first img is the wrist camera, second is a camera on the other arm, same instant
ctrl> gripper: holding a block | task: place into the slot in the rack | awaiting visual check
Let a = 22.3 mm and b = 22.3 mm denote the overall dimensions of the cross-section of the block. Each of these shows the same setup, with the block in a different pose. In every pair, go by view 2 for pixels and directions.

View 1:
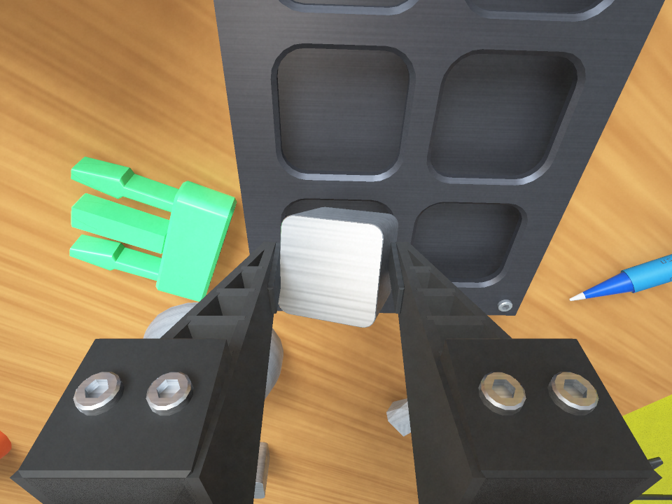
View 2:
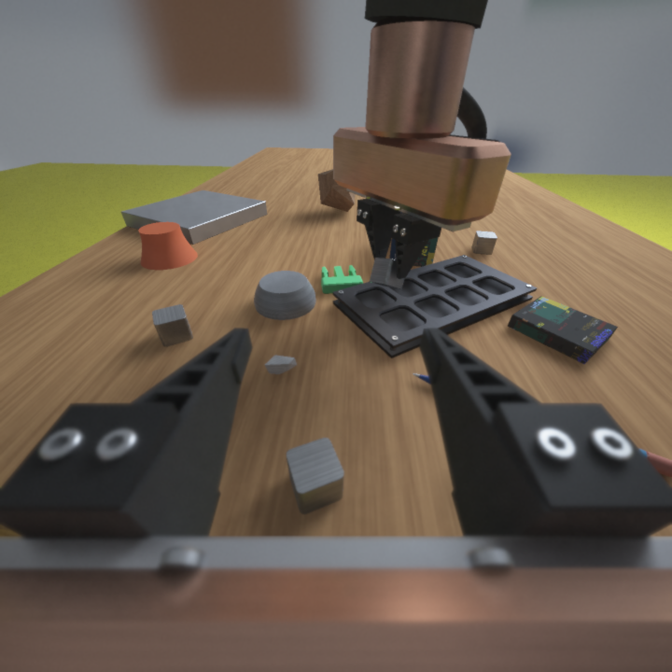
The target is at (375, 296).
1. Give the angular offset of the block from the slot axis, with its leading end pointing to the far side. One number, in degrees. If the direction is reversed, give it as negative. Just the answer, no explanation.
-31.3

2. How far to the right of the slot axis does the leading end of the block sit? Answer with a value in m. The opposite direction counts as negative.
0.0078

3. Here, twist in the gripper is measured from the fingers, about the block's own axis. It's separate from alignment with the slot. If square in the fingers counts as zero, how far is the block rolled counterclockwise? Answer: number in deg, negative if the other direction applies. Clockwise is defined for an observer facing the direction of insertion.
-4.2
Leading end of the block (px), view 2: (385, 285)
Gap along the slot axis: 0.0114 m

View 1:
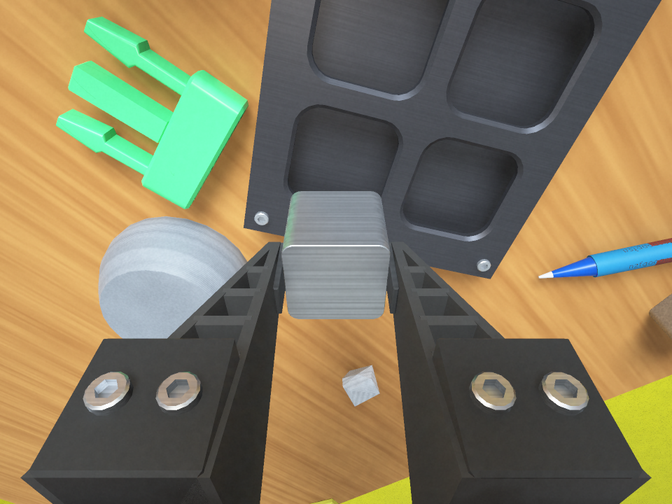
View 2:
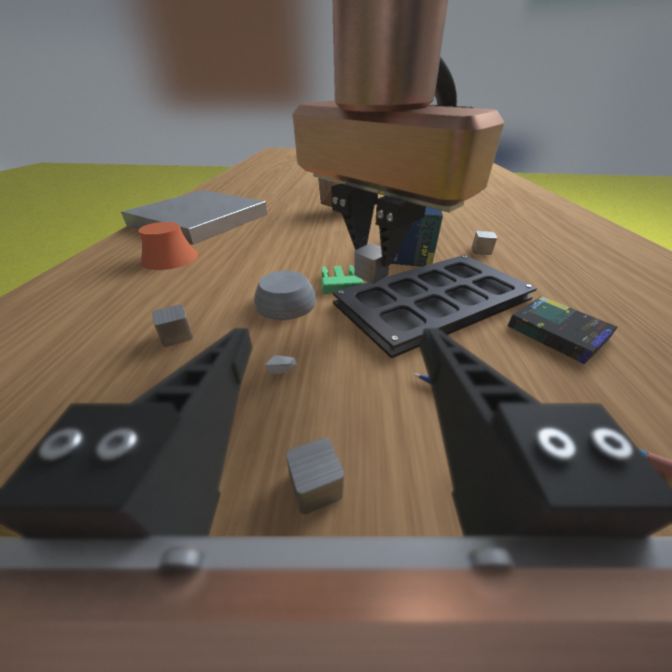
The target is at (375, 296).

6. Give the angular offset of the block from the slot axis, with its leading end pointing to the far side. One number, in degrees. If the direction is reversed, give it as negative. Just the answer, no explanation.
3.4

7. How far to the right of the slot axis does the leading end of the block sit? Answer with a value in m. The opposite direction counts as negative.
-0.0052

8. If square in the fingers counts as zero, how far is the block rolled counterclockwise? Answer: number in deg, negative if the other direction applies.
0.0
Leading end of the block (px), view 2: (371, 274)
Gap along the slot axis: 0.0237 m

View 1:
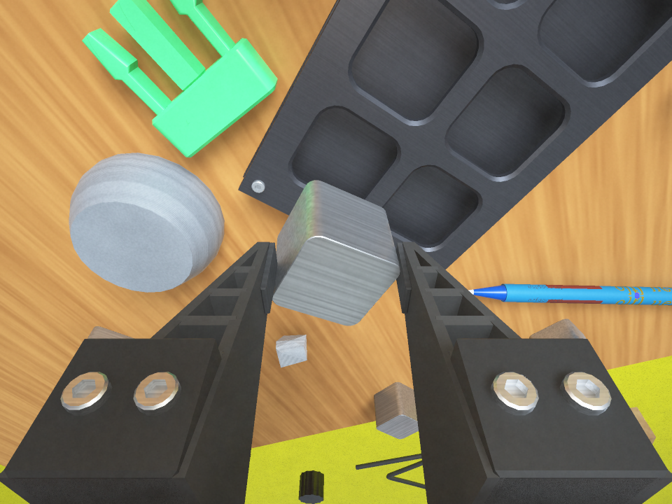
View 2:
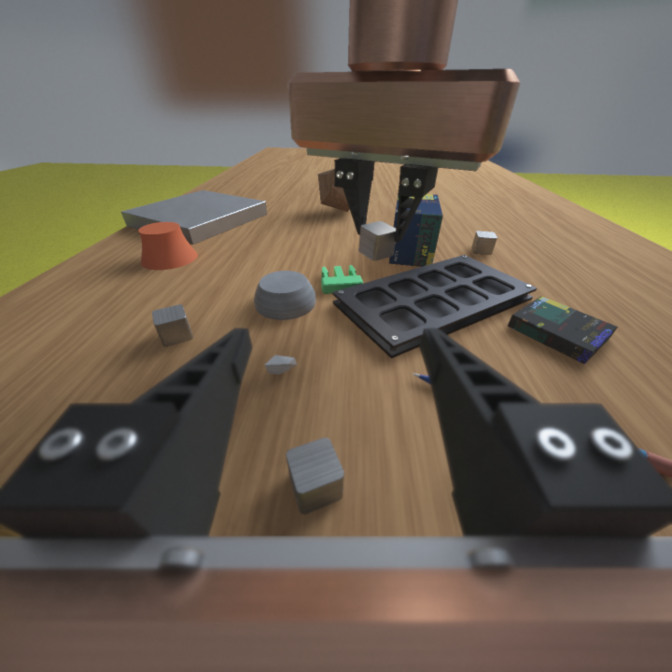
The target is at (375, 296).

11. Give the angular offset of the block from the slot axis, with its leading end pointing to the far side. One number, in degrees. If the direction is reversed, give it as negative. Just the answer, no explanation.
2.6

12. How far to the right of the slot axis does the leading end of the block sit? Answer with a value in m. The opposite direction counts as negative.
-0.0032

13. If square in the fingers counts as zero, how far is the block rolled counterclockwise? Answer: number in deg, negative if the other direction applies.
-28.2
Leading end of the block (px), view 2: (375, 253)
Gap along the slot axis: 0.0398 m

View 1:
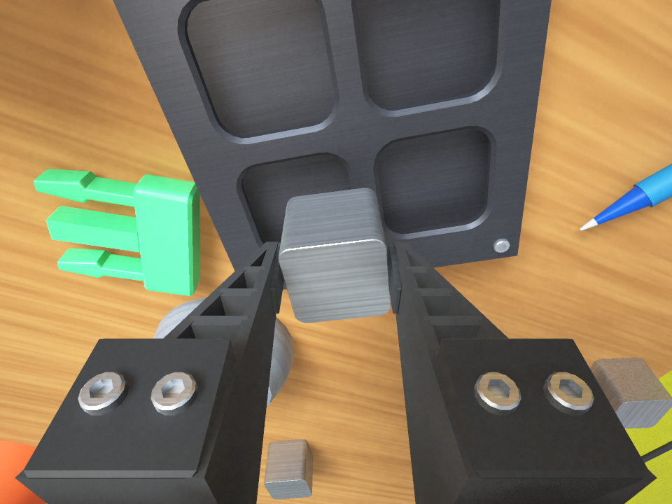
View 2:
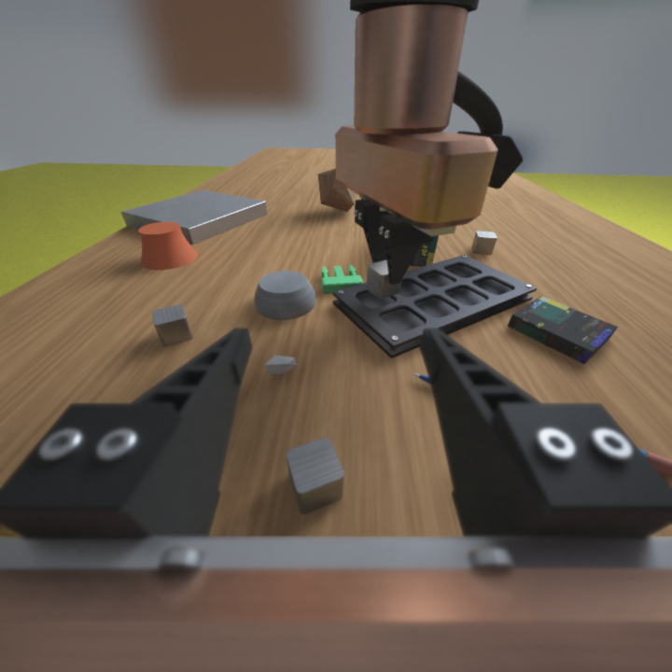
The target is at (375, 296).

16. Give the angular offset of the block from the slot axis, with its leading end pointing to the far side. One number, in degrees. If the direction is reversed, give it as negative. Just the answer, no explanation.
0.0

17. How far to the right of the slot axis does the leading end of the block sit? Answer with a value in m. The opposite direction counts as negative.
0.0059

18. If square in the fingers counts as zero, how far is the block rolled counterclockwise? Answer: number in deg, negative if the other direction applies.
7.7
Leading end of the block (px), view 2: (382, 290)
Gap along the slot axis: 0.0116 m

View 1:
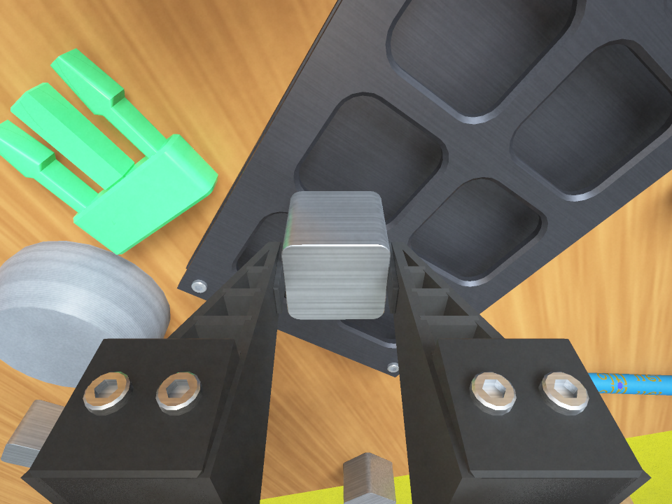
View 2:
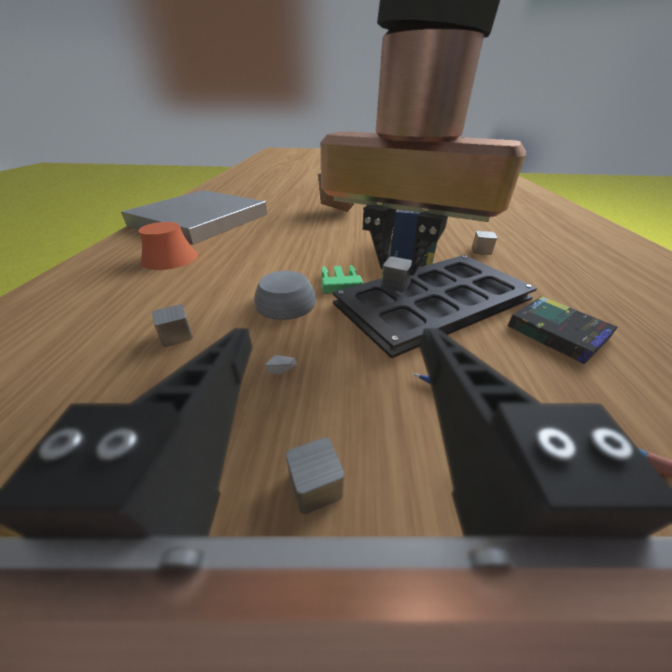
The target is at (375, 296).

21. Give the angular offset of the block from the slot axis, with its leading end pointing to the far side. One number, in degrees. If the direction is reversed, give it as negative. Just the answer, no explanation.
0.0

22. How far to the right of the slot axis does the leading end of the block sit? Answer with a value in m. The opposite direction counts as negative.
0.0168

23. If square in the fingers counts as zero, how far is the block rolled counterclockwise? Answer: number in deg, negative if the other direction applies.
0.1
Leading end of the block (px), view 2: (395, 284)
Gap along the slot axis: 0.0063 m
